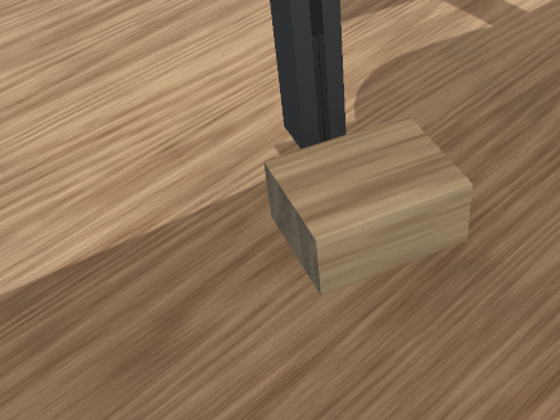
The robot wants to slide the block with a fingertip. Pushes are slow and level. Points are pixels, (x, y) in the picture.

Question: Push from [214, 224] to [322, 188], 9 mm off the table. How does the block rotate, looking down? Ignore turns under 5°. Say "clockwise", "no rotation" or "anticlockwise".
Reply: clockwise
